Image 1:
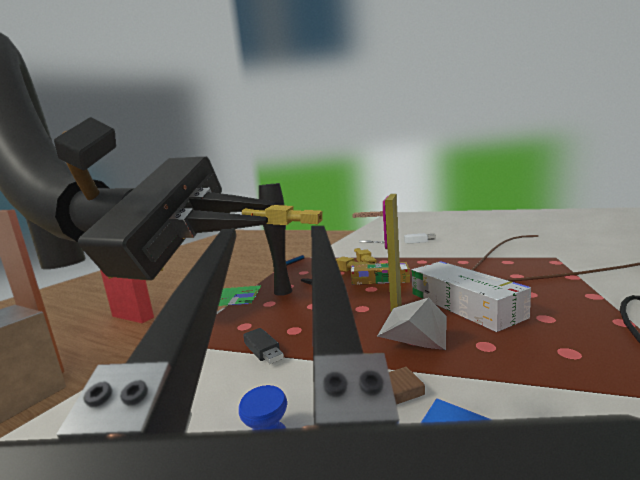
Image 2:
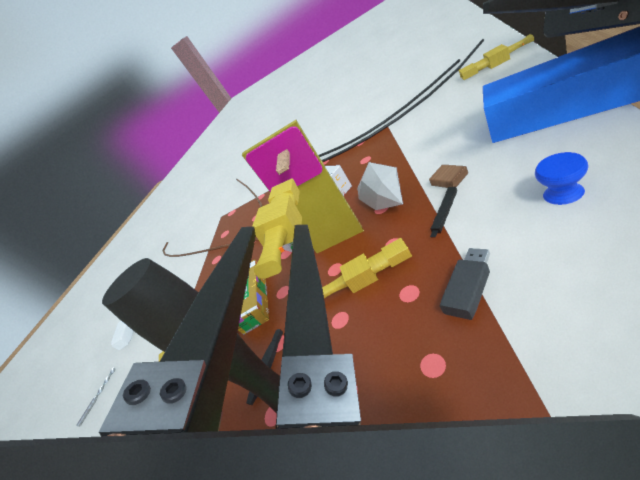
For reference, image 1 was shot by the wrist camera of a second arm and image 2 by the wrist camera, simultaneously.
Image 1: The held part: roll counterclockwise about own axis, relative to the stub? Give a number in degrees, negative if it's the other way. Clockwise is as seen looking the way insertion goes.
-5
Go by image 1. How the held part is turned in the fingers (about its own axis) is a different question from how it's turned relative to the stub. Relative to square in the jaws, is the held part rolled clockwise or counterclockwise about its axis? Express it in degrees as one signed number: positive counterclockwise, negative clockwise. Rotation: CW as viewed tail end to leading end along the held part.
23
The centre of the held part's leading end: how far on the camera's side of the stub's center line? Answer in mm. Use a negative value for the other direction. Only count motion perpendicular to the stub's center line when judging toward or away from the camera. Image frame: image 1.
3
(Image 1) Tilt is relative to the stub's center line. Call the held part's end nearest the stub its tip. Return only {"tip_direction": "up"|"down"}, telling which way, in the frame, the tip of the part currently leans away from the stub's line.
{"tip_direction": "down"}
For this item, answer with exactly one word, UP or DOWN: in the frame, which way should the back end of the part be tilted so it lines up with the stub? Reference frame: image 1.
DOWN
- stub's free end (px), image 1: [353, 215]
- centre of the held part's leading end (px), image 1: [320, 217]
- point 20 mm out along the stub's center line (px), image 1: [331, 216]
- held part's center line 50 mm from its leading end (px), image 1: [269, 214]
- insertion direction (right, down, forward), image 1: [0.95, -0.02, -0.31]
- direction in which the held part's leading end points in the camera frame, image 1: [0.95, 0.08, -0.29]
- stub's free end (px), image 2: [282, 170]
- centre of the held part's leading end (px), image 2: [285, 189]
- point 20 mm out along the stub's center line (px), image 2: [281, 184]
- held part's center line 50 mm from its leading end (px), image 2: [275, 233]
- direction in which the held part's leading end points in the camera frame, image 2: [0.00, -0.53, 0.85]
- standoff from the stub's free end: 30 mm
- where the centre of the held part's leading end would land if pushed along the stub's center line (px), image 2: [287, 167]
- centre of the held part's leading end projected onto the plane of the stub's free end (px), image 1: [352, 215]
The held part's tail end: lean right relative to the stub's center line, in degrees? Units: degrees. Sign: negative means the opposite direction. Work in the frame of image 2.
-4
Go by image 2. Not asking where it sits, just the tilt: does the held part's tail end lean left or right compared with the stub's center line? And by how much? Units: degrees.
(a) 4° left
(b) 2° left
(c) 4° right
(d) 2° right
a
